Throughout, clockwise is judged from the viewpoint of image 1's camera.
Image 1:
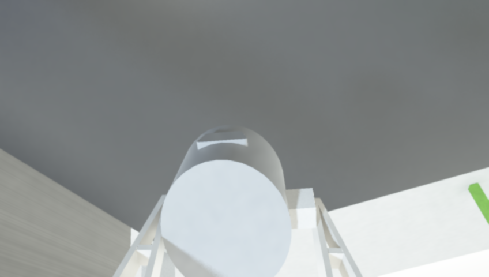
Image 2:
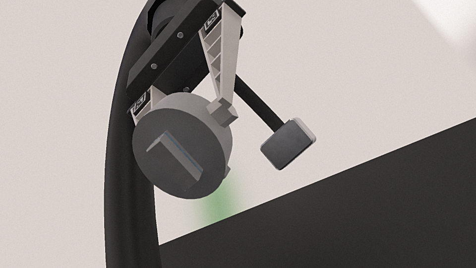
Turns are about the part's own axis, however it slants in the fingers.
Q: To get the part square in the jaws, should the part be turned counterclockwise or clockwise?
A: Clockwise
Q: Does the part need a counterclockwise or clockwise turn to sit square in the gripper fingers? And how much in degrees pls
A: 6° clockwise
